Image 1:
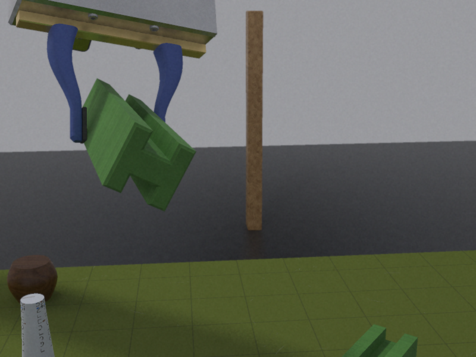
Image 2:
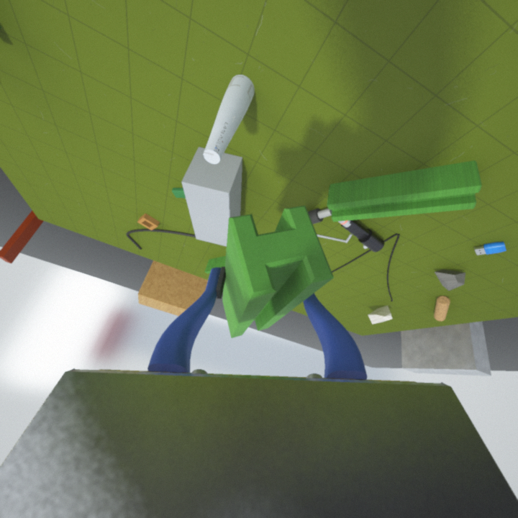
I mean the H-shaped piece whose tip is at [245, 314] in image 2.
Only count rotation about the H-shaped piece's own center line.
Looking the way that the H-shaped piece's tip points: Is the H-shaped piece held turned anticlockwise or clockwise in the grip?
anticlockwise
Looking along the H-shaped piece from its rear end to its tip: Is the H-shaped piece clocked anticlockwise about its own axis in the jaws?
yes
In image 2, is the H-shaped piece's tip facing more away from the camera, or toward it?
away
